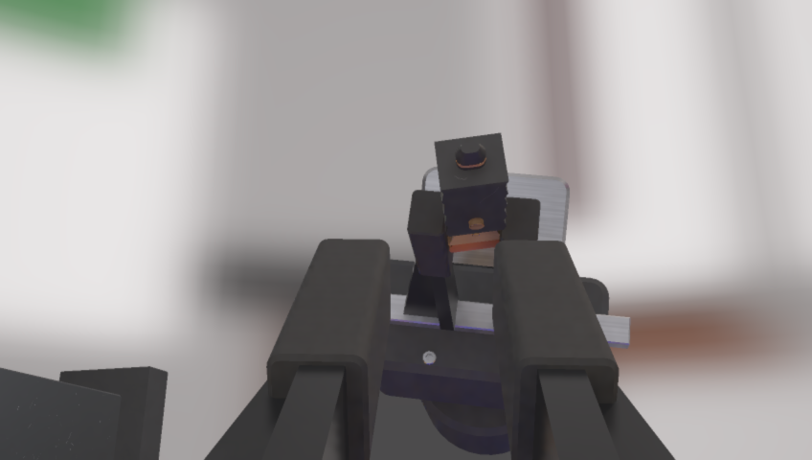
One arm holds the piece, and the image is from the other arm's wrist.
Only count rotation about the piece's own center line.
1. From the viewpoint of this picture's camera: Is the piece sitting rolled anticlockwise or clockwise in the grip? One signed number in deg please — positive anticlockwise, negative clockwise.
13.4
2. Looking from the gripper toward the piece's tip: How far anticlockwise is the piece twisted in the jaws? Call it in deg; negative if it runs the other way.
-13.4
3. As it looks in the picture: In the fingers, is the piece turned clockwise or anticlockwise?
Anticlockwise
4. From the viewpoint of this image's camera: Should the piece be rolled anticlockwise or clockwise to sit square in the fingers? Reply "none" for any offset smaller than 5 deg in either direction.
Clockwise
